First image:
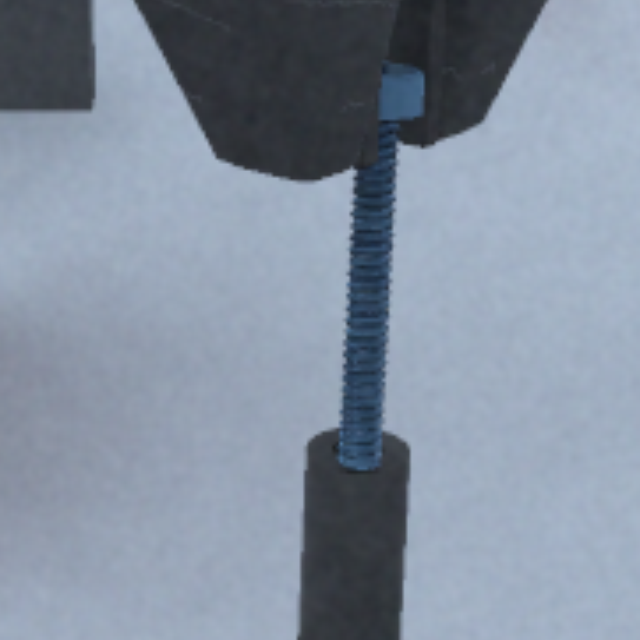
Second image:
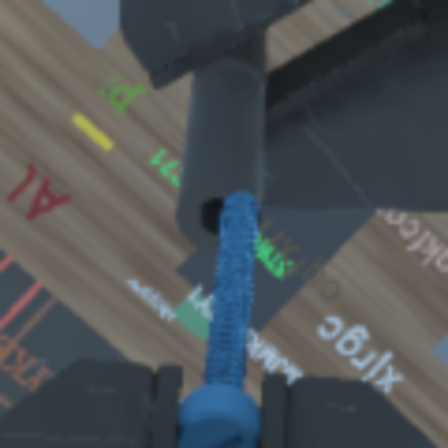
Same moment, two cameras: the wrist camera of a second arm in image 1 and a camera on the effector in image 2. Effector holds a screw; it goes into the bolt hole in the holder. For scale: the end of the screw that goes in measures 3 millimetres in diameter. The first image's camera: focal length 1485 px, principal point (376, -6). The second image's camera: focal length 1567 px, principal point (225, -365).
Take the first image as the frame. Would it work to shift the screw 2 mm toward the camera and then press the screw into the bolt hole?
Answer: Not yet. That move goes the wrong way. Move the screw 2 mm away from the camera. Then push it straight in.
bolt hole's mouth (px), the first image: (358, 449)
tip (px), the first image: (359, 462)
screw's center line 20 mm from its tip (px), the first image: (375, 169)
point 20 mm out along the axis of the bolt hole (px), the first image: (372, 165)
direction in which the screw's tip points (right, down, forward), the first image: [-0.05, 0.99, 0.12]
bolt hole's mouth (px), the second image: (218, 216)
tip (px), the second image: (241, 205)
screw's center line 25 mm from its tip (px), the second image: (219, 430)
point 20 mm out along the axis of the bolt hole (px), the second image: (205, 387)
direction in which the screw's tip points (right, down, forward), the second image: [0.07, -0.26, 0.96]
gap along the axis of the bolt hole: 0 mm
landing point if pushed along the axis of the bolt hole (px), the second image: (241, 204)
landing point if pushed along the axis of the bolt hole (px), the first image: (359, 464)
